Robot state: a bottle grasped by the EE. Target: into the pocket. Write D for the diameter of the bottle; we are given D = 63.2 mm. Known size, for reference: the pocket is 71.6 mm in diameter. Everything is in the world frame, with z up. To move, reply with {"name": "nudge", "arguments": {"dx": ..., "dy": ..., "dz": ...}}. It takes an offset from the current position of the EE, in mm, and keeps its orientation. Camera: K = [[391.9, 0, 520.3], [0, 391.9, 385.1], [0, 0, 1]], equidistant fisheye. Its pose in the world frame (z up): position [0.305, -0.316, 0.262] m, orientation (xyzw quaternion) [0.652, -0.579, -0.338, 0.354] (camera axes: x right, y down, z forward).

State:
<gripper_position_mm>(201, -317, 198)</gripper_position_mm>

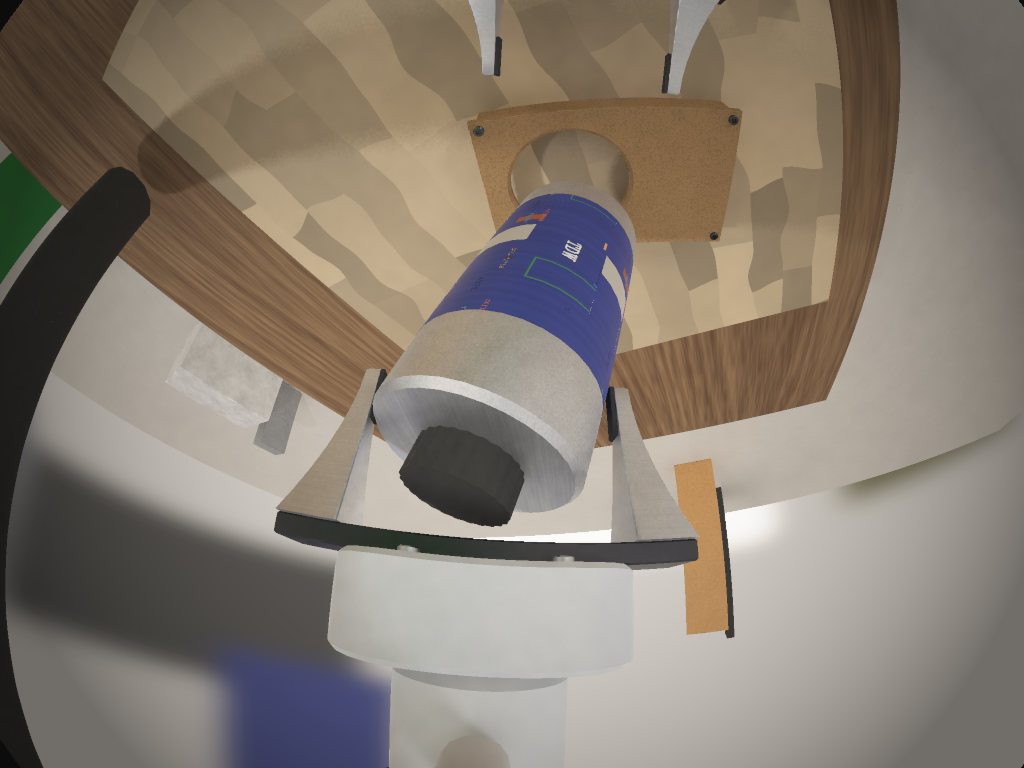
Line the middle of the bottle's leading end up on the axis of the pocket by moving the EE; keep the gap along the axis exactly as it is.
{"name": "nudge", "arguments": {"dx": 3, "dy": -1, "dz": 0}}
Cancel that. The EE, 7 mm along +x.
{"name": "nudge", "arguments": {"dx": 7, "dy": 0, "dz": 0}}
